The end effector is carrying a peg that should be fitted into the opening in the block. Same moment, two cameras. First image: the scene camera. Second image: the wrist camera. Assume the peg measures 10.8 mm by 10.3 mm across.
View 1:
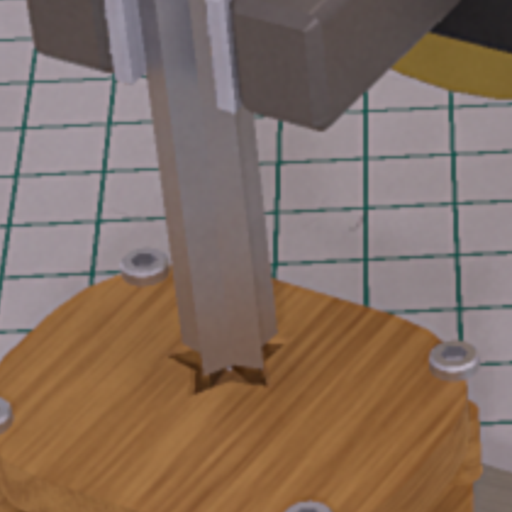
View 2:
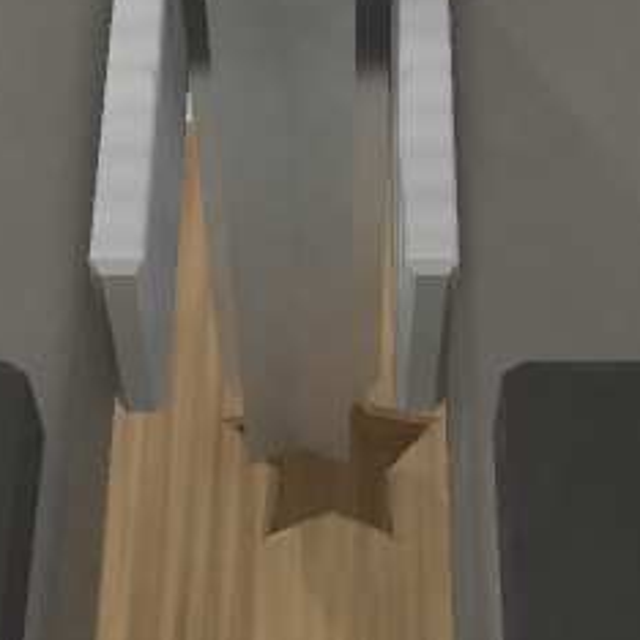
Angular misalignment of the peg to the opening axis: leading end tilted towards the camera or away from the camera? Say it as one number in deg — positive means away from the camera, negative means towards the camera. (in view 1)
0.6
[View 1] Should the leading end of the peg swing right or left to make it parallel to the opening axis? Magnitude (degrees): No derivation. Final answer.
0.2° left
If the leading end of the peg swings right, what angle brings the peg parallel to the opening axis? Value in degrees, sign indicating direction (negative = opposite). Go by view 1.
-0.2
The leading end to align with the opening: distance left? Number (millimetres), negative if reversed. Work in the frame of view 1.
0.6
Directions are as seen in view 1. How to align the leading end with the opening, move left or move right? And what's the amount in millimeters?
0.6 mm left
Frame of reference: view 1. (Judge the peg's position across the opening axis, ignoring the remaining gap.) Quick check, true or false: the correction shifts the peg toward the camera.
False
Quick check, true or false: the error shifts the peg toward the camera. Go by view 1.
True
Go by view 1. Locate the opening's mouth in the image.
(227, 357)
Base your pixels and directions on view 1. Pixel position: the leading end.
(231, 350)
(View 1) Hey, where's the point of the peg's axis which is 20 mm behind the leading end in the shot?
(213, 204)
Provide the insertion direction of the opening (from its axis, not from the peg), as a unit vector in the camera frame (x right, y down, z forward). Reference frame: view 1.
[0.03, 0.77, 0.64]
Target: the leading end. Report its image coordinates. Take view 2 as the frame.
(300, 404)
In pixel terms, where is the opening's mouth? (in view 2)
(332, 452)
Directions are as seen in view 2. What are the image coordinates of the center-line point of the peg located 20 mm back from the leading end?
(294, 255)
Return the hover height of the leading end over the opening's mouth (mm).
3.2
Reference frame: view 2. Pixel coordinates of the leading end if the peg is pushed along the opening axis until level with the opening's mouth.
(300, 424)
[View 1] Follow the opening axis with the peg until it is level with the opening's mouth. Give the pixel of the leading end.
(234, 372)
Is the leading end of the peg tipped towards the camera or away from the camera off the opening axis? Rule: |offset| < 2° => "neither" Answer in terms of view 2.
neither
